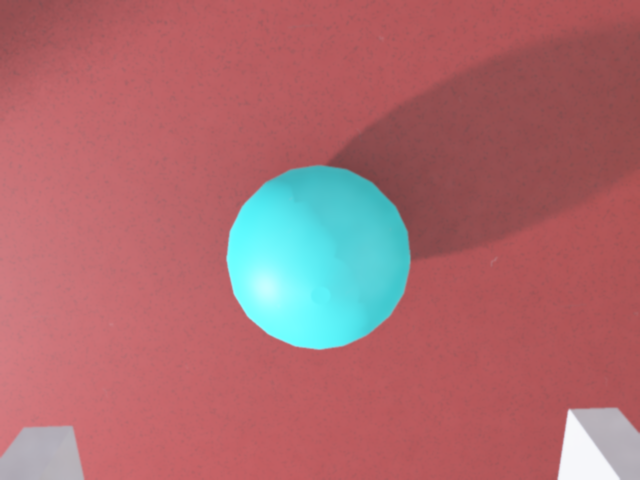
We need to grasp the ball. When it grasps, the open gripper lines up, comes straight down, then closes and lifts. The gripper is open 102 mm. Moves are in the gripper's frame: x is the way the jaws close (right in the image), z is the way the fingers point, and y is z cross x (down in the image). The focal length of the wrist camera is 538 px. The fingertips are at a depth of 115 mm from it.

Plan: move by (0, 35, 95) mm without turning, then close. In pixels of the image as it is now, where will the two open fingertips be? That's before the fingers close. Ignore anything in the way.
(192, 366) and (446, 357)

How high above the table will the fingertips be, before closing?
54 mm

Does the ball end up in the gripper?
No
